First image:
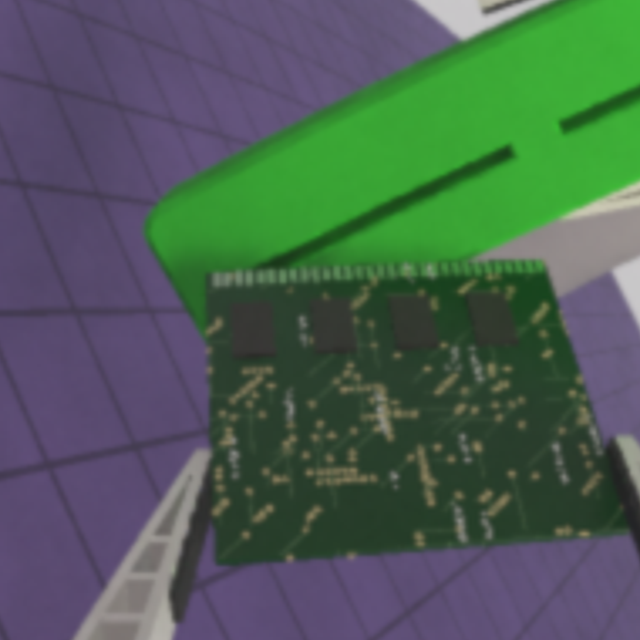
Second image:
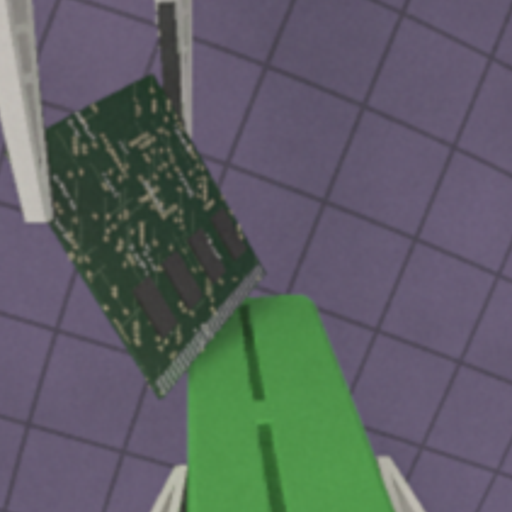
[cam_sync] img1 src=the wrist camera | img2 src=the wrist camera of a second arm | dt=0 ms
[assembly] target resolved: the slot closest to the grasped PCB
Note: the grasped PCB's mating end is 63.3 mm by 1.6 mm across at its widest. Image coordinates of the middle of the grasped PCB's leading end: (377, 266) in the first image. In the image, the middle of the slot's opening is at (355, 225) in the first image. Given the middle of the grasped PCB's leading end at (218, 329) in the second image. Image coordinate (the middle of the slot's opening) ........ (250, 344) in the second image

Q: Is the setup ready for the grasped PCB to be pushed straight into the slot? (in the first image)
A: Not yet. Tilt the grasped PCB's back end 10 degrees left and 24 degrees to the near side, pivoting on its leading end. Roll it 28 degrees counterclockwise, as seen from its back end. Shift the grasped PCB 4.9 mm left and 6.1 mm to the near side. Then guide it straight in.
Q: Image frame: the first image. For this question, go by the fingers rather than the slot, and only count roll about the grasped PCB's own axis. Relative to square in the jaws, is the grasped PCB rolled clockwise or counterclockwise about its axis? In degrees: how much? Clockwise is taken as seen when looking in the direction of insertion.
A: 5 degrees clockwise
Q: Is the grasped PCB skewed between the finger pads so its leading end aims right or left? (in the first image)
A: Left
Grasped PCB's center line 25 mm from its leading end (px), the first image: (394, 362)
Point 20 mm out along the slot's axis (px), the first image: (350, 254)
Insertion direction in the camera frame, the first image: [-0.03, -0.44, 0.90]
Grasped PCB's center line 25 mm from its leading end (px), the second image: (168, 244)
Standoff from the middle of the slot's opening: 4.9 mm
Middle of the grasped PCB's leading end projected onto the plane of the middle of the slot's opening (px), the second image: (219, 347)
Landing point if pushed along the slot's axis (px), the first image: (377, 259)
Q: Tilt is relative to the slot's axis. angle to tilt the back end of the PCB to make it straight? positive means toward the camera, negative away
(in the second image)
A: +4°
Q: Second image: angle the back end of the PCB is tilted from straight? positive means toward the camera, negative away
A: -4°
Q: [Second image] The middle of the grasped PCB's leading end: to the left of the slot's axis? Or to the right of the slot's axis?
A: Left
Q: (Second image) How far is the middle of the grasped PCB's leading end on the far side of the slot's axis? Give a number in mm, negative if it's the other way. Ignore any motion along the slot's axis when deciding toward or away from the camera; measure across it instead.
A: -0.9
